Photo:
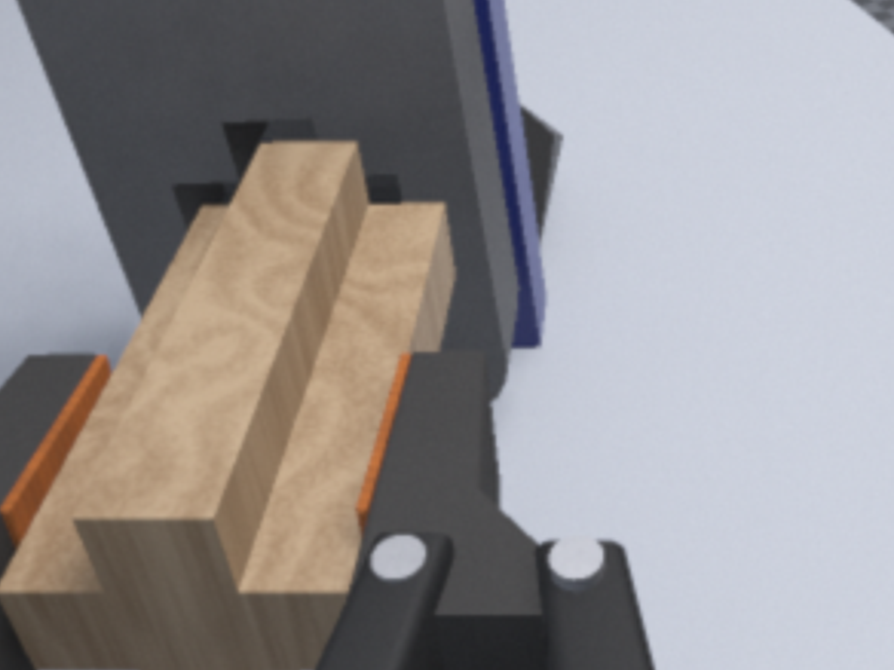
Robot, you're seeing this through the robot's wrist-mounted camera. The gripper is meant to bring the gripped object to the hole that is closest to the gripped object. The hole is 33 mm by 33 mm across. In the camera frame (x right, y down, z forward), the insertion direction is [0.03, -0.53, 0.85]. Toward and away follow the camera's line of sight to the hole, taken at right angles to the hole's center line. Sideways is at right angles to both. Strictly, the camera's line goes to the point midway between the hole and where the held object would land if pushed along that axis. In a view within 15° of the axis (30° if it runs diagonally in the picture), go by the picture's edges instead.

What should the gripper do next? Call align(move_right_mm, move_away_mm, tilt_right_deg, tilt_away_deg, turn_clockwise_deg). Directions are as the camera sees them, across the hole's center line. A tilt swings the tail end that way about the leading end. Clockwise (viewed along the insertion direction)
align(-6.1, 8.0, 0, 0, -2)

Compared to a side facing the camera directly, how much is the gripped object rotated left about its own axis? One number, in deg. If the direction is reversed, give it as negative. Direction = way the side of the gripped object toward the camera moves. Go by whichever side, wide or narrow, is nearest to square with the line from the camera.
25

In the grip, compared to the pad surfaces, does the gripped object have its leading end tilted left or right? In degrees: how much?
0°

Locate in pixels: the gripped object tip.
(330, 241)

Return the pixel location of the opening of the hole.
(293, 214)

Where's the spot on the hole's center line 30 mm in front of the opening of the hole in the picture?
(230, 363)

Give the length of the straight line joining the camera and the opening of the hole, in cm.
17.6 cm

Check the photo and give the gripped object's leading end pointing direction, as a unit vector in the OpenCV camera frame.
[0.03, -0.53, 0.85]

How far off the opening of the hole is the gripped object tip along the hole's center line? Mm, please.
11.8 mm

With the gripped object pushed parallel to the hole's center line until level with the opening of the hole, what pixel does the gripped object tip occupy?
(349, 189)

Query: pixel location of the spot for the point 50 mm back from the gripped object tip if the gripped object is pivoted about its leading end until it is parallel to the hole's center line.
(212, 564)

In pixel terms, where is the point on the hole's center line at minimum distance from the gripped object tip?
(270, 267)

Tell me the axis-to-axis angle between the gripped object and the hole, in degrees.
0°
